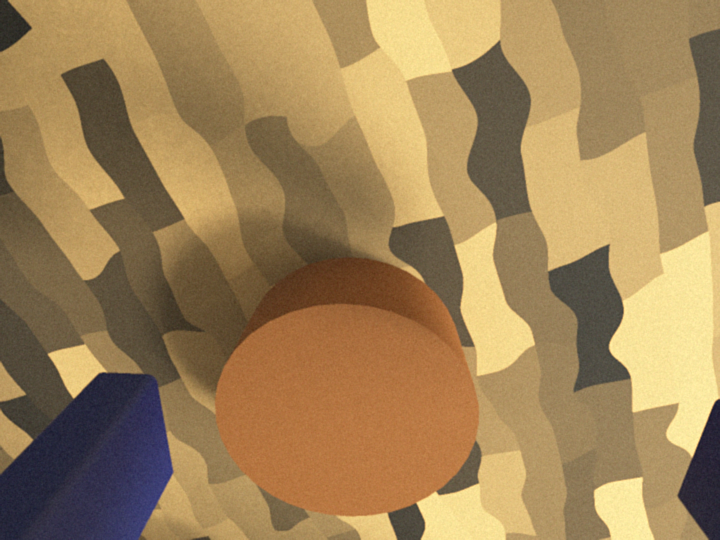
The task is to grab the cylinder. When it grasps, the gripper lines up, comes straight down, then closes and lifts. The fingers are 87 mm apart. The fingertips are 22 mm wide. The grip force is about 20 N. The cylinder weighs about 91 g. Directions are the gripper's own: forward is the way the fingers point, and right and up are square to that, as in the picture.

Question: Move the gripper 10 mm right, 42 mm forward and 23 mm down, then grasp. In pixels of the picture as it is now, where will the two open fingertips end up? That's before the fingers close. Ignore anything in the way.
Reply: (281, 384) and (602, 397)

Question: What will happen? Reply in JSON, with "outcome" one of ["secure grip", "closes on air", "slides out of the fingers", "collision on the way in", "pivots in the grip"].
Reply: {"outcome": "collision on the way in"}

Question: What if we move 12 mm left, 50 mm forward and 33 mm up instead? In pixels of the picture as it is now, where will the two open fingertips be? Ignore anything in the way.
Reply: (187, 172) and (546, 183)

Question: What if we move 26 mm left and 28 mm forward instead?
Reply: (106, 334) and (490, 349)
